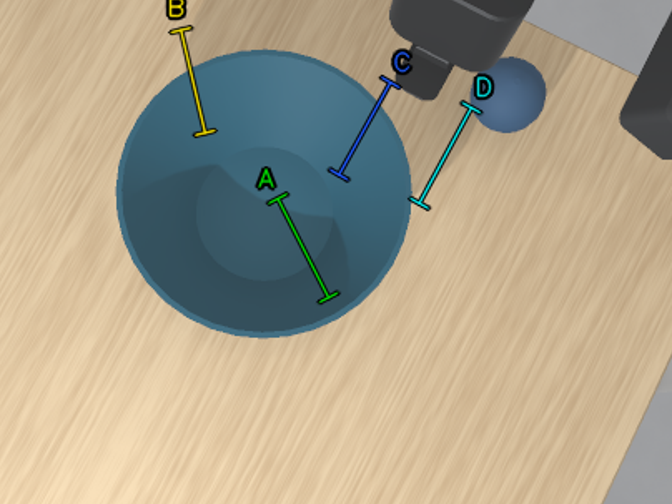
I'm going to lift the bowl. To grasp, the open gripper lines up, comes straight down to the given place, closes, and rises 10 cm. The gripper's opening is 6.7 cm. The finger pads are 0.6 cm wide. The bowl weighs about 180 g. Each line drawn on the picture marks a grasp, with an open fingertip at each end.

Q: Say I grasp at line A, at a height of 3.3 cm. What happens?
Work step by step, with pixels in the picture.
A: Open fingertips: (277, 198) and (328, 297)
Way in: a finger hits the bowl at (337, 298).
Answer: A finger hits the bowl on the way in.
